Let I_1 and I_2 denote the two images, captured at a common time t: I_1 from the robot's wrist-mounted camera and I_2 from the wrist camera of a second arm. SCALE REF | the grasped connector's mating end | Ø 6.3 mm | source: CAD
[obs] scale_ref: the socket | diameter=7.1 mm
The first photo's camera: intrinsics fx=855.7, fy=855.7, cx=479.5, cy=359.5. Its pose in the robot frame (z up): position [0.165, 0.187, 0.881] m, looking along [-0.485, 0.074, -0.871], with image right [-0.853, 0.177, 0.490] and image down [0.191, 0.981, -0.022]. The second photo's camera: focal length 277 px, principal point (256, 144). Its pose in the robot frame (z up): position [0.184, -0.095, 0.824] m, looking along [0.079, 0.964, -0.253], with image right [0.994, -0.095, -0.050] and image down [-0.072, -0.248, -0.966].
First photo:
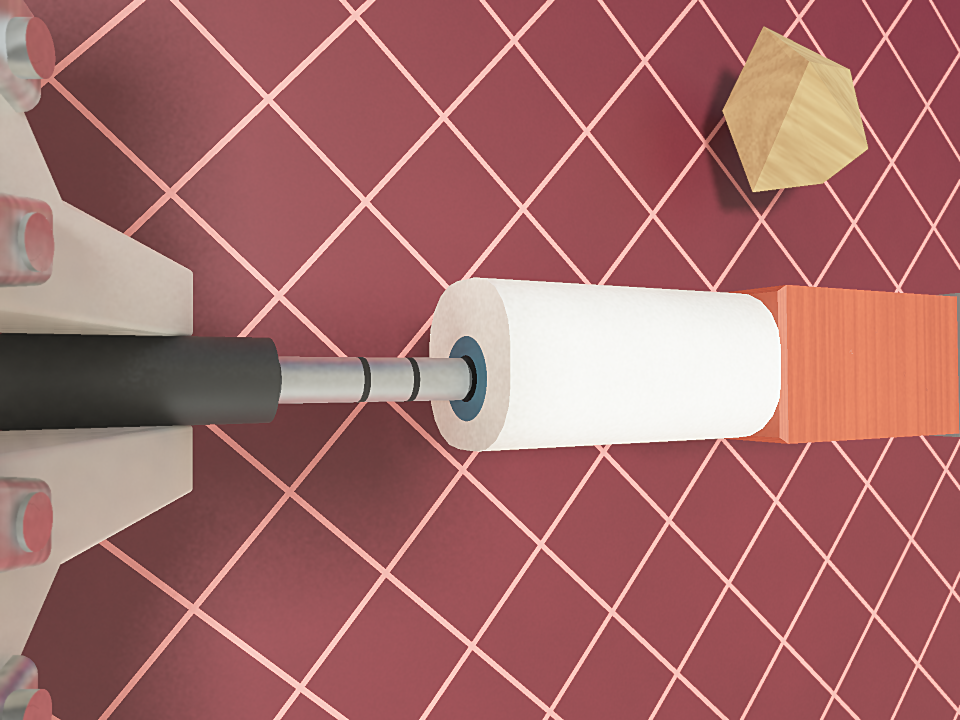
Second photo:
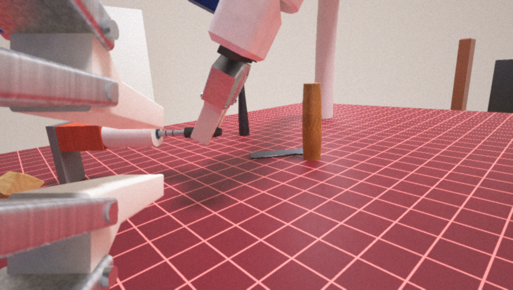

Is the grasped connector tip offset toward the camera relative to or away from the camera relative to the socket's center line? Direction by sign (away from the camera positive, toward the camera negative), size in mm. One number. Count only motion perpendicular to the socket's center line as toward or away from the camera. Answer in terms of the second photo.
0.0
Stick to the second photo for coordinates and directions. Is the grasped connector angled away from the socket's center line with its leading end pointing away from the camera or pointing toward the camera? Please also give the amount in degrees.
0 deg
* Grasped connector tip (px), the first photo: (465, 379)
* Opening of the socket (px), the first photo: (465, 378)
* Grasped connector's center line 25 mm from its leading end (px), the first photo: (304, 379)
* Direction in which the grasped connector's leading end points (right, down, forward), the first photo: [0.87, 0.01, 0.49]
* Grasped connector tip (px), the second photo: (158, 133)
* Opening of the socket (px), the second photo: (158, 133)
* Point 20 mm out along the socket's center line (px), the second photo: (176, 133)
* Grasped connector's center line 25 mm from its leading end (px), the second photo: (181, 132)
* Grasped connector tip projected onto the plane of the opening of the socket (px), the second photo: (158, 133)
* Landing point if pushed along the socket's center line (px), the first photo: (466, 379)
